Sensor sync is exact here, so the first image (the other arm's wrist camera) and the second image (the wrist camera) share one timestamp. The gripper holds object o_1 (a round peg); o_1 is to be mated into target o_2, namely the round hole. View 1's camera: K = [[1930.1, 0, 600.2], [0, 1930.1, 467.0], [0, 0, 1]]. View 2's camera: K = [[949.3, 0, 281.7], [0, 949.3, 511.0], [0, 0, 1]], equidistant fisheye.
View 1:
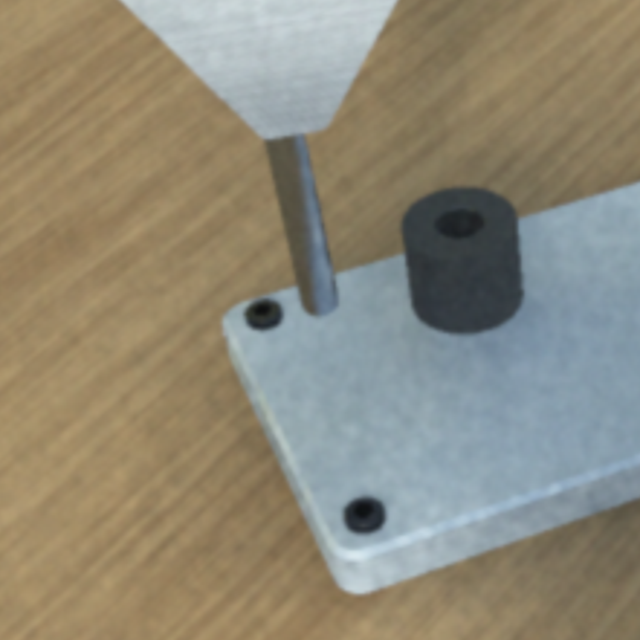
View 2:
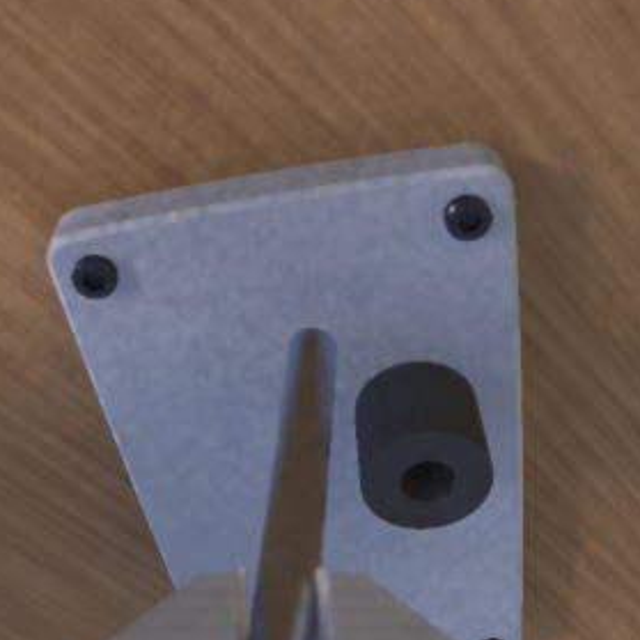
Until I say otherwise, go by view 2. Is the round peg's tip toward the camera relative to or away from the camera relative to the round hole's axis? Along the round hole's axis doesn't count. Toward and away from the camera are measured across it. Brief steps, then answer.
View 2: tip at [313, 348], round hole at [427, 482]
View 1: tip at [320, 302], round hole at [459, 222]
Let g be the gap along the axis, d the offset away from view 2's camera, and s the offset to the right in view 2
s ≈ -10.5 mm
In view 2 it looks -15.0 mm out along the axis: 0.7 g + 0.71 d + 0.05 s = -15.0
In view 1 it looks -18.5 mm across the axis (right is positive): 0.96 d - 0.27 s = -18.5
Solving: g = 1.9 mm, d = -22.2 mm
=> Toward
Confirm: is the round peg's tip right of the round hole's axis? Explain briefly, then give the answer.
Tip at [313, 348], round hole at [427, 482]
Gap along the axis ≈ 2.0 mm
Pushed straight in, it lands at [312, 336]
Its miss has a component of 97.2 px left
Scale that way ≈ 9.26 px/mm
Offset = 97.2 / 9.26 = 10.5 mm
=> No
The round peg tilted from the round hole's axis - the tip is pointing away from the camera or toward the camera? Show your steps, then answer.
Tip at [313, 348]
30 mm back along its center line: [289, 570]
If it were straight, that would be at [322, 579]
The difference has a component of 10.6 px toward the camera
At about 8.73 px/mm, that's 10.6 / 8.73 = 1.2 mm
Its back end leans asin(1.2 / 30) = 2° that way, so its tip points away from the camera
=> Away
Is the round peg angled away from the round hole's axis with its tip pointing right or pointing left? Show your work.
Tip at [313, 348]
30 mm back along its center line: [289, 570]
If it were straight, that would be at [322, 579]
The difference has a component of 31.2 px left
At about 13.17 px/mm, that's 31.2 / 13.17 = 2.4 mm
Its back end leans asin(2.4 / 30) = 5° that way, so its tip points right
=> Right
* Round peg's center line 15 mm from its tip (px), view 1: [301, 215]
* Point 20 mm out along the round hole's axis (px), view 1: [446, 97]
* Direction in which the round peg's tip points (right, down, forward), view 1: [0.04, 0.63, 0.77]
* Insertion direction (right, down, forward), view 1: [0.03, 0.70, 0.71]
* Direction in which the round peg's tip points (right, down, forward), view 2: [0.08, -0.69, 0.72]
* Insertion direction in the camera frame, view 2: [0.00, -0.71, 0.70]
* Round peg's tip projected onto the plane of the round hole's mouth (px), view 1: [322, 315]
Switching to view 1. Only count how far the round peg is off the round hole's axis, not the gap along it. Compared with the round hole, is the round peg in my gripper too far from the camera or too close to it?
It's too close to the camera.
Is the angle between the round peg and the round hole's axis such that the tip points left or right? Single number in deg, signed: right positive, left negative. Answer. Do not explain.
1
